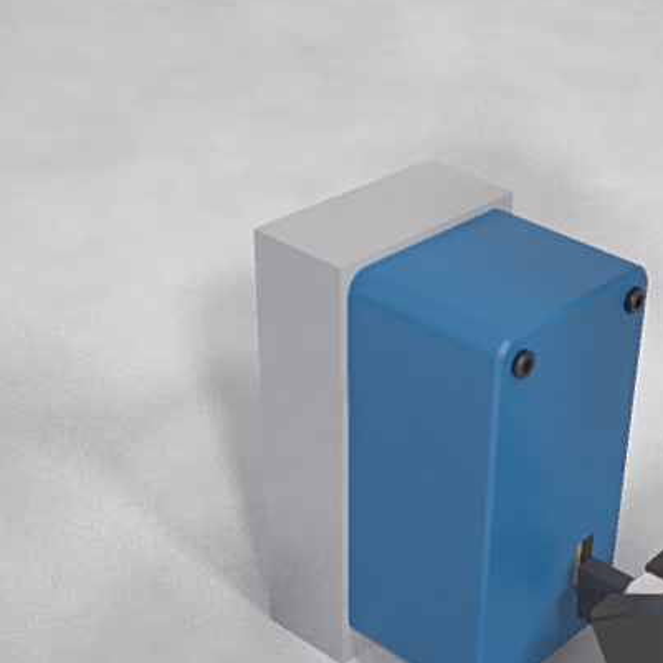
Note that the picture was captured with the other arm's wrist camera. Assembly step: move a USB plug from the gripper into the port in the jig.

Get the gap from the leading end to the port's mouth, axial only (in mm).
4 mm
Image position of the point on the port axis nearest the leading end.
[601, 573]
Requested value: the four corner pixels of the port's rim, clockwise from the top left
[578, 543], [594, 532], [588, 583], [573, 595]
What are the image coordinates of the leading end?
[583, 586]
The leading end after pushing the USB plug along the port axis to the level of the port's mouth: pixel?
[566, 576]
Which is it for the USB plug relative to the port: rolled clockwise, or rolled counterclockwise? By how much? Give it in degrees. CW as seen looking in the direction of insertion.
Counterclockwise, 1°
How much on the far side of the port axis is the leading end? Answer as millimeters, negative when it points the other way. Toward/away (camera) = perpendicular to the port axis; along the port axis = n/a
-4
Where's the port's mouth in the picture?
[583, 564]
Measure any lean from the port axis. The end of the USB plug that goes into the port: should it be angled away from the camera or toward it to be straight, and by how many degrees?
Toward the camera, 5°
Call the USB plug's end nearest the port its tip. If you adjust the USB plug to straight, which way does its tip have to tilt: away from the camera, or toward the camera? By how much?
Toward the camera, 5 degrees
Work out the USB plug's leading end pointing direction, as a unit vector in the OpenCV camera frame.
[-0.74, -0.36, 0.56]
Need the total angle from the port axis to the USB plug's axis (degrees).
5°
